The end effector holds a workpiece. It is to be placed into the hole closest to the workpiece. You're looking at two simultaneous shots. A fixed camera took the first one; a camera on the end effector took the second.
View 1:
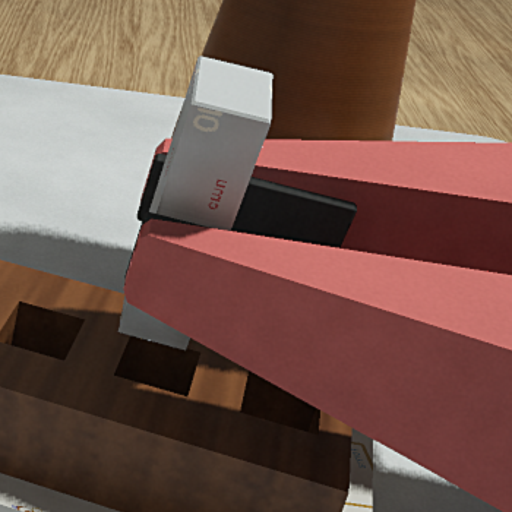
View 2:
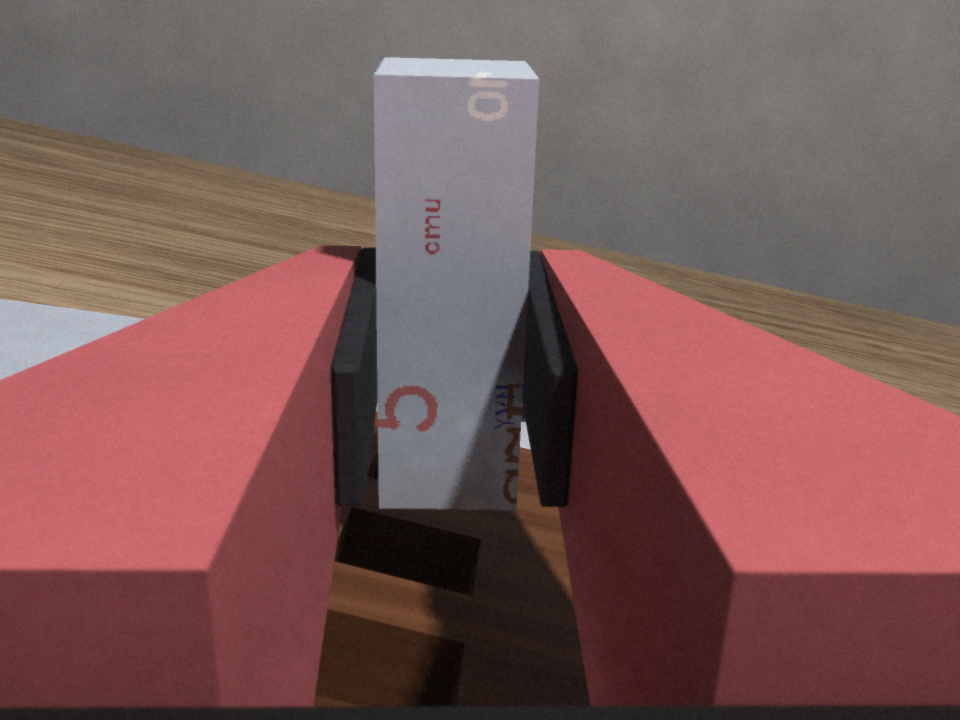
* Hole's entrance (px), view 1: (158, 363)
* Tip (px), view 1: (155, 314)
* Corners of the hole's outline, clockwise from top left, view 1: (131, 332), (201, 352), (187, 397), (113, 375)
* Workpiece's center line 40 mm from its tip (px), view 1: (219, 129)
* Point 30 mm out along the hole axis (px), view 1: (195, 214)
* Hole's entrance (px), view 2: (409, 548)
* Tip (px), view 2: (447, 484)
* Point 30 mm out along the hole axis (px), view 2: (466, 312)
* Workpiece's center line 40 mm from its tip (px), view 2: (454, 145)
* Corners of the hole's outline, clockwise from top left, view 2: (352, 506), (481, 539), (472, 596), (328, 560)
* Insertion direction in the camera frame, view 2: [-0.23, 0.92, 0.32]
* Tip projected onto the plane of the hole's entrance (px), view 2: (433, 542)
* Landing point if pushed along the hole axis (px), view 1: (146, 352)
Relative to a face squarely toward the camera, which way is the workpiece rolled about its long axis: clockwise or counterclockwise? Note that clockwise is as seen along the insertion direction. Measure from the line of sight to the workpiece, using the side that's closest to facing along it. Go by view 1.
Counterclockwise
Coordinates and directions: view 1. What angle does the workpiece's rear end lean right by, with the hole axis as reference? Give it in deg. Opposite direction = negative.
+4
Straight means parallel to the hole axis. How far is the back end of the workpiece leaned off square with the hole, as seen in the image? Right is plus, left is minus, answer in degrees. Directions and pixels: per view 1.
4°
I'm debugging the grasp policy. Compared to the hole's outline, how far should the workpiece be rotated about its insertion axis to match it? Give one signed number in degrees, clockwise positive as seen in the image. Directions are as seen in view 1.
7°
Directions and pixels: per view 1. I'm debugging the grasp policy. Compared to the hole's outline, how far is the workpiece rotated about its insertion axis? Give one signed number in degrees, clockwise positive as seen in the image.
-7°
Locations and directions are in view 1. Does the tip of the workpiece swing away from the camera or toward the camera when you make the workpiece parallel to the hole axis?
Toward
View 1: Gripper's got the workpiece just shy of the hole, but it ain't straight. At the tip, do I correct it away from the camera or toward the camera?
Toward
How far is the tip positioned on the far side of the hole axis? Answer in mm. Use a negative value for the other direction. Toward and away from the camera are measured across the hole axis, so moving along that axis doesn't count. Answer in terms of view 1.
+2.7
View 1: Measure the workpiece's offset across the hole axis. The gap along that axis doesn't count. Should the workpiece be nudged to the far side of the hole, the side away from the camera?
No
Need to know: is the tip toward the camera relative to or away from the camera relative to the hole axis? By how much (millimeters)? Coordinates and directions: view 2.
Away, 2.7 mm
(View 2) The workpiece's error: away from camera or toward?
Away from the camera.
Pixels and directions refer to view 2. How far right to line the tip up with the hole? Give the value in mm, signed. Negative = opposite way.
-2.6
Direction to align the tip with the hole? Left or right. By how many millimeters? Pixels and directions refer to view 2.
Left, 2.6 mm
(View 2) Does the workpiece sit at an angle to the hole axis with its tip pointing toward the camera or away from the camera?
Away
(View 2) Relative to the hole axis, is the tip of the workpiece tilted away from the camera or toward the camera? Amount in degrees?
Away, 5 degrees
